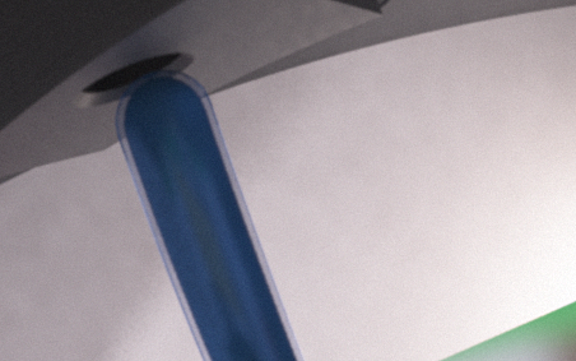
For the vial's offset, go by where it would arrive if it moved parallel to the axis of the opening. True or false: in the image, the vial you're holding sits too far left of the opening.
False
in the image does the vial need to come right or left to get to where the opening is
left
